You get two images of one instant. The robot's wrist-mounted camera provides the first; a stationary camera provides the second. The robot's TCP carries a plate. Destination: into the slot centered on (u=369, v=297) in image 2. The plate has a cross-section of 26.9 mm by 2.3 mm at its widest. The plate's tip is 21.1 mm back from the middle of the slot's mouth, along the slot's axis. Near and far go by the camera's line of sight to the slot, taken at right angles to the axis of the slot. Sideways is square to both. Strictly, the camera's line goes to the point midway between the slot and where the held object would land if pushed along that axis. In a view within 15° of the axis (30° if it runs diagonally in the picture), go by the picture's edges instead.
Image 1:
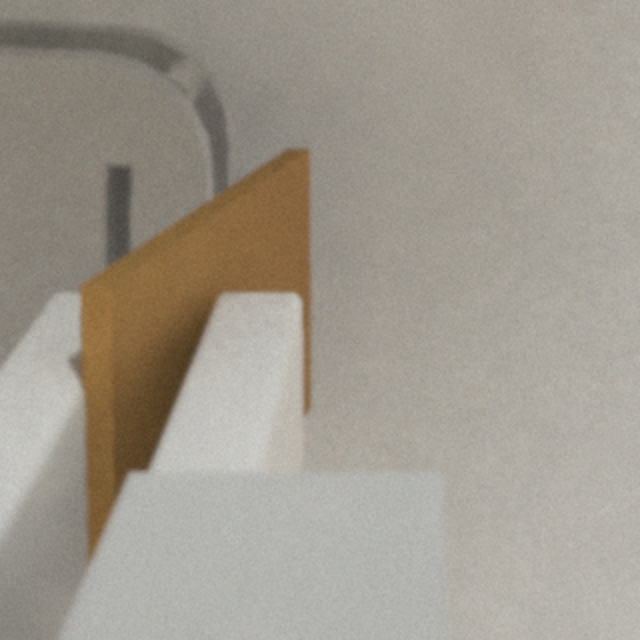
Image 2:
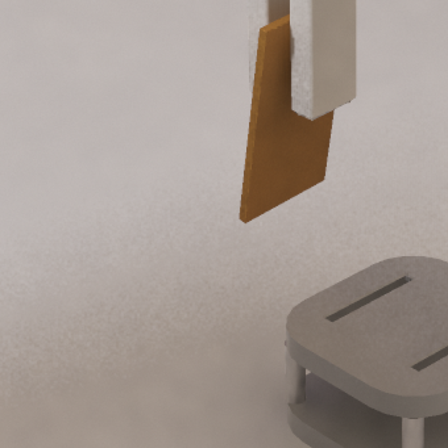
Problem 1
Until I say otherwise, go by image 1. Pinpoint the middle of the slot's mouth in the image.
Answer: (116, 284)

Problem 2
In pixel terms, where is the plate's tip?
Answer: (300, 278)

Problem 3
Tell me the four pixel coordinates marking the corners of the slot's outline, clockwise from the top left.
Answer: (107, 167), (130, 168), (126, 399), (103, 398)

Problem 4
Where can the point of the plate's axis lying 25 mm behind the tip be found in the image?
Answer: (226, 349)

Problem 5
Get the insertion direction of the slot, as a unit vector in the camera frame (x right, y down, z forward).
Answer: [0.00, -0.14, 0.99]

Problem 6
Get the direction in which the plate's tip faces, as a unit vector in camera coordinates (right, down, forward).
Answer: [0.19, -0.11, 0.98]

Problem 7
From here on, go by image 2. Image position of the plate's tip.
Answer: (282, 199)

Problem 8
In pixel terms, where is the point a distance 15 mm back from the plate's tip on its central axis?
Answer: (288, 151)

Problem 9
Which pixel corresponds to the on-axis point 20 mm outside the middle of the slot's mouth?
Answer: (369, 226)

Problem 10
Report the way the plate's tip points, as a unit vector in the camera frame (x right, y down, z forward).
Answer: [-0.07, 0.75, 0.65]

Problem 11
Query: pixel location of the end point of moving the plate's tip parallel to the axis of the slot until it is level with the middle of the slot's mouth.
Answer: (283, 273)

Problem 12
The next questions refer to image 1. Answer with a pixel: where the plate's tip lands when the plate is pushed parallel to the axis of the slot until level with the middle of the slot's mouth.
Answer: (313, 226)

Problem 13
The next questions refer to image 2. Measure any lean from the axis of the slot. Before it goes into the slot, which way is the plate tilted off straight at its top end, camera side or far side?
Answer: Camera side

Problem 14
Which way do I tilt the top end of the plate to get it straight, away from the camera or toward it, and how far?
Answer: Away from the camera, 9 degrees

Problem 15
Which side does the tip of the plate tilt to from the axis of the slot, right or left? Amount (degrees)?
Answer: left, 7°

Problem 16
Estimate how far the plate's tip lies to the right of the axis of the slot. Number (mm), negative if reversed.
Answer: -21

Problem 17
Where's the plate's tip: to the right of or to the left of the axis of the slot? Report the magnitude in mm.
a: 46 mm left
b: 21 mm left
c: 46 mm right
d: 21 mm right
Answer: b

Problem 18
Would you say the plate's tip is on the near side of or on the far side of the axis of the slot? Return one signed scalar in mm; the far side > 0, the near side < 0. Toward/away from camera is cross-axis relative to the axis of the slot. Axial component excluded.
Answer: 11

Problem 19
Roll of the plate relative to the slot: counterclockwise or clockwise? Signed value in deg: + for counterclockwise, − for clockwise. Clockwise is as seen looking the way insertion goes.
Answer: 2

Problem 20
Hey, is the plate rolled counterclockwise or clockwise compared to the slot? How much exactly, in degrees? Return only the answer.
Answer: counterclockwise, 2°

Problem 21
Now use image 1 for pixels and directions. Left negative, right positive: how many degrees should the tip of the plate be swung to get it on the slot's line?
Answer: -11°

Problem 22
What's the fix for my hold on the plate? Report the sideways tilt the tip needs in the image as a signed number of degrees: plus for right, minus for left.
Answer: -11°
